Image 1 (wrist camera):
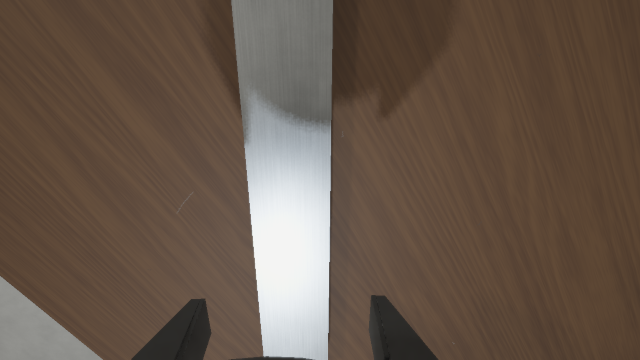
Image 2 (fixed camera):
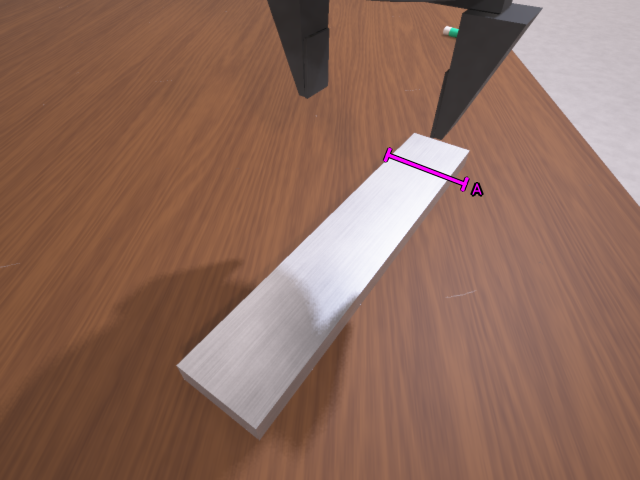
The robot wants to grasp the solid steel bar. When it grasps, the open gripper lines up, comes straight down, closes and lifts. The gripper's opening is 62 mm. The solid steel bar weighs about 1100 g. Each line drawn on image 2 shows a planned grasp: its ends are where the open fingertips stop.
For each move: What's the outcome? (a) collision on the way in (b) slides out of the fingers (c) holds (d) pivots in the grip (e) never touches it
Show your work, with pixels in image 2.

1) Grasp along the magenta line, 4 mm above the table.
Open fingertips: (387, 154) and (464, 184)
Way in: clear.
The fingers overlap it by 8 mm from their tips.
Width at the pads: 44 mm
Once gripped, the pads press on it head-on.
Weight: about 1100 g
Center of mass: (362, 236), 90 mm horizontally from the middle of where it's gripped
That's more twist than the pads can resist.
Answer: d
